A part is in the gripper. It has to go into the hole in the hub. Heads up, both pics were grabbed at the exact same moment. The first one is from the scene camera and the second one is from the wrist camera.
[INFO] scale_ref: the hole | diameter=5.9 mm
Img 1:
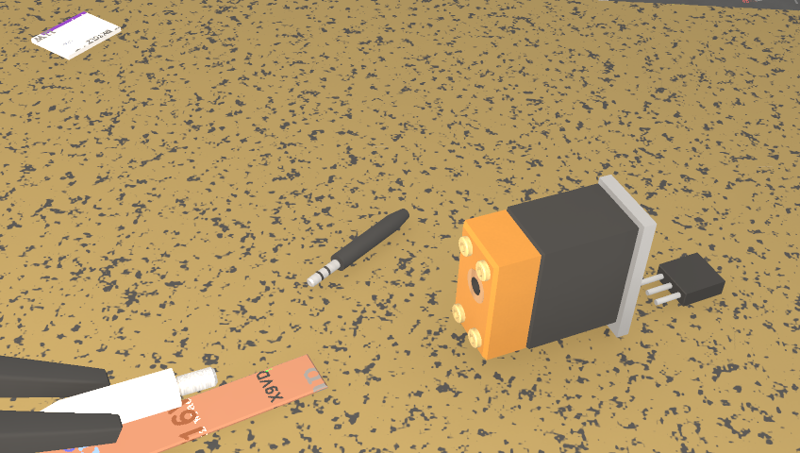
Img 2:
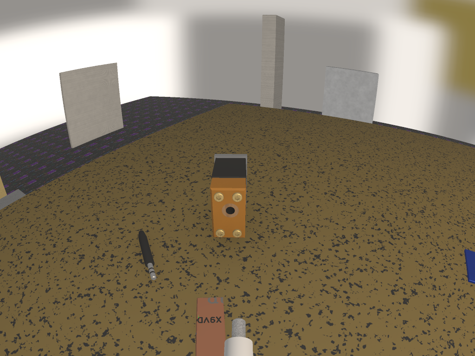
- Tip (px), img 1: [215, 375]
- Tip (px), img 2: [238, 320]
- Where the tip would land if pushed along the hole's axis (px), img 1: [484, 297]
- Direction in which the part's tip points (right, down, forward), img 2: [0.00, -0.46, 0.89]

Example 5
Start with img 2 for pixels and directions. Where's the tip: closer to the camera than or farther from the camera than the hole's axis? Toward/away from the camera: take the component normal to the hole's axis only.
Closer

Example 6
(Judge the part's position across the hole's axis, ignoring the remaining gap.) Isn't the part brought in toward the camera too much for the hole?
Yes
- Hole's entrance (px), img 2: [230, 210]
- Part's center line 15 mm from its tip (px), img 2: [238, 351]
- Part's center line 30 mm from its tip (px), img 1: [106, 407]
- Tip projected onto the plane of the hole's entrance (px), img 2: [239, 209]
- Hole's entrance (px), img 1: [475, 286]
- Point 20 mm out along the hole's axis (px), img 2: [229, 229]
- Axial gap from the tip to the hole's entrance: 83.6 mm
